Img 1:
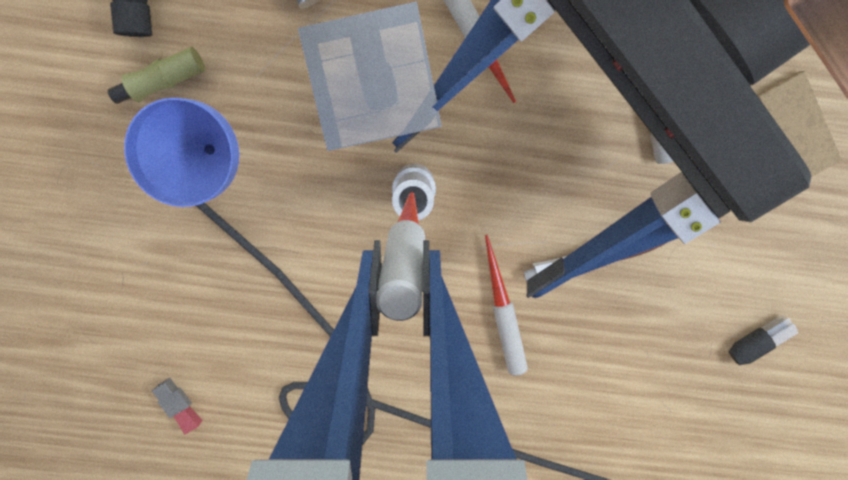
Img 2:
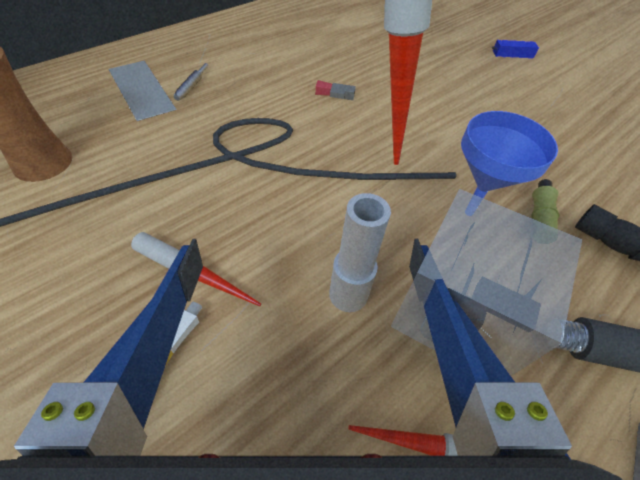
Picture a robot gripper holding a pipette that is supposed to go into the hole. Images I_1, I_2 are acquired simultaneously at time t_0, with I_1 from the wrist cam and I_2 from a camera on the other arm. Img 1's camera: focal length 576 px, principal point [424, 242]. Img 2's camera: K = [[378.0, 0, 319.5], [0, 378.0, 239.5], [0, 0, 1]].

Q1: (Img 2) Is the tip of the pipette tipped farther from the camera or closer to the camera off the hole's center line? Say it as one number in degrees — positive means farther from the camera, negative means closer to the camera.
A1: -6
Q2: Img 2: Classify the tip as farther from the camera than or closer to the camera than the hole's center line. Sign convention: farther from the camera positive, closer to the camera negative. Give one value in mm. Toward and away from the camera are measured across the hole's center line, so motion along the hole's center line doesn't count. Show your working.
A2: Tip at [396, 163], hole at [368, 209]
Gap along the axis ≈ 29.6 mm
Pushed straight in, it lands at [381, 217]
Its miss has a component of 4.5 px closer to the camera
Scale that way ≈ 1.8 px/mm
Offset = 4.5 / 1.8 = 2.5 mm
Answer: -2.5
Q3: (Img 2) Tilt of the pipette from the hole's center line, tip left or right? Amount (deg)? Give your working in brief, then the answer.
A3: Tip at [396, 163]
30 mm back along its center line: [402, 77]
If it were straight, that would be at [418, 85]
The difference has a component of 17.4 px left
At about 3.46 px/mm, that's 17.4 / 3.46 = 5.0 mm
Its back end leans asin(5.0 / 30) = 10° that way, so its tip points right
Answer: Right, 10°
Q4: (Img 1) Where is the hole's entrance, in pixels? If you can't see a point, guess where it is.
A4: [413, 200]
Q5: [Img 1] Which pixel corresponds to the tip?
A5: [411, 194]
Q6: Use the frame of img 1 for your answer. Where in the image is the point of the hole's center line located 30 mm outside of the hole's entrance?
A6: [412, 210]
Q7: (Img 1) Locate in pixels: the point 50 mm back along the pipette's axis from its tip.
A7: [405, 245]
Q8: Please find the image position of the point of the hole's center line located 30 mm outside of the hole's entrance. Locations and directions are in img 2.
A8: [381, 154]
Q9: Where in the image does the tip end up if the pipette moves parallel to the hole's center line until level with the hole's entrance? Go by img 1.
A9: [412, 186]
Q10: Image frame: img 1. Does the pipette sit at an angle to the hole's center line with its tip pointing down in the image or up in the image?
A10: Up
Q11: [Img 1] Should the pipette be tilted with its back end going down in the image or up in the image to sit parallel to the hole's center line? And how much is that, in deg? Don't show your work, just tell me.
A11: Up, 11°
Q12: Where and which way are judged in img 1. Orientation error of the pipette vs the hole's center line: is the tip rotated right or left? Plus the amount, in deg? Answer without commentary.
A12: Right, 1°
